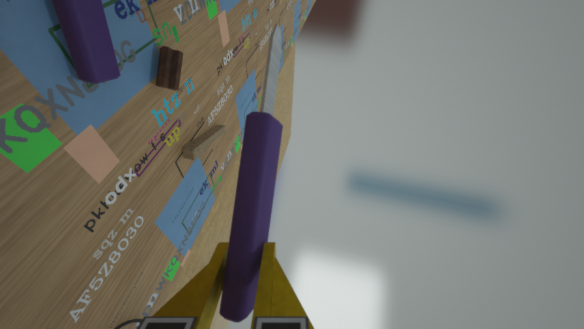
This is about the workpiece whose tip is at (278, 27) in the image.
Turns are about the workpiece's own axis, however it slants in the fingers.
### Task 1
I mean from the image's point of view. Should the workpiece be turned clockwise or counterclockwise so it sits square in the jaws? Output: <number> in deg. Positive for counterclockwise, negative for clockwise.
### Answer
-15
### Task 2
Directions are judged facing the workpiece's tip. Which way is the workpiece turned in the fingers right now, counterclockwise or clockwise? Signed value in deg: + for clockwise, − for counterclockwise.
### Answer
15
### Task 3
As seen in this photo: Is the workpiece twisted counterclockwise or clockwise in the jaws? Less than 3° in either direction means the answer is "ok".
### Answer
Counterclockwise
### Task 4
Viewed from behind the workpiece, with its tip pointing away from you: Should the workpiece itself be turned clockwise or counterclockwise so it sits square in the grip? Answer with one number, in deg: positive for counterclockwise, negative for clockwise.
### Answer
-15
